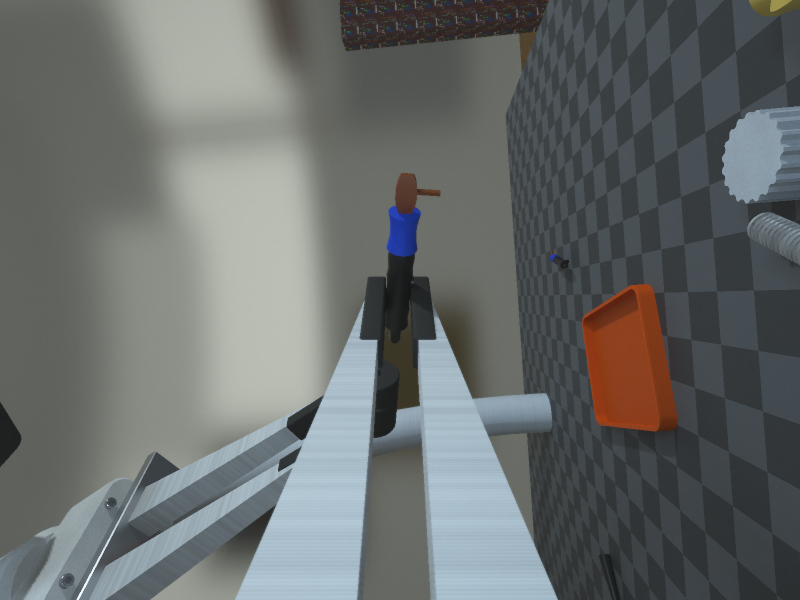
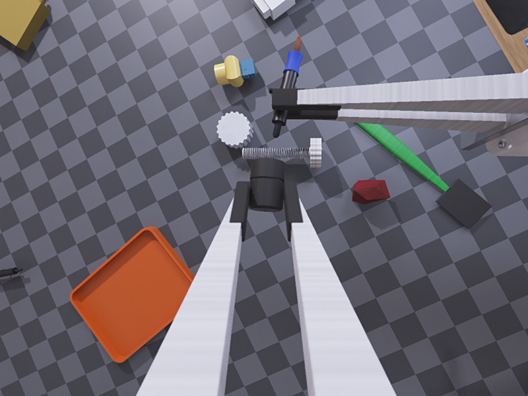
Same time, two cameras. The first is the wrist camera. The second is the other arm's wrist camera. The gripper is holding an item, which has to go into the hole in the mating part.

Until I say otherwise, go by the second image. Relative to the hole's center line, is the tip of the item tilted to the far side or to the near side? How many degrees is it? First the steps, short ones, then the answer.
Tip at (275, 137)
50 mm back along its center line: (296, 52)
If it were straight, that would be at (280, 51)
The difference has a component of 0.8 px to the near side
At about 1.14 px/mm, that's 0.8 / 1.14 = 0.7 mm
Its back end leans asin(0.7 / 50) = 1° that way, so its tip points to the far side
Answer: far side, 1°

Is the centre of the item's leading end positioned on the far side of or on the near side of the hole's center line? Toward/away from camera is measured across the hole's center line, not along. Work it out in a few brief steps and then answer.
The second image: tip at (275, 137), hole at (268, 162)
The first image: tip at (394, 341), hole at (375, 372)
Let g be the gap along the axis, d the offset away from the second image's camera, and s the offset to the right in the second image
s ≈ 2.7 mm
In the second image it looks 13.5 mm out along the axis: 0.96 g - 0.27 d = 13.5
In the first image it looks 5.9 mm across the axis (right is positive): 1.0 d + 0.07 s = 5.9
Solving: g = 15.7 mm, d = 5.7 mm
Answer: far side

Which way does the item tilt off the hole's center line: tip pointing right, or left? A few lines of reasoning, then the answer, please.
Tip at (275, 137)
50 mm back along its center line: (296, 52)
If it were straight, that would be at (280, 51)
The difference has a component of 15.2 px right
At about 1.81 px/mm, that's 15.2 / 1.81 = 8.4 mm
Its back end leans asin(8.4 / 50) = 10° that way, so its tip points left
Answer: left
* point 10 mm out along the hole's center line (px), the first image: (376, 349)
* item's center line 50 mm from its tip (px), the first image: (405, 206)
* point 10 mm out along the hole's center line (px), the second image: (269, 143)
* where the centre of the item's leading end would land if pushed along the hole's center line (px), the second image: (273, 165)
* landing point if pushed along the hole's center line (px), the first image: (392, 377)
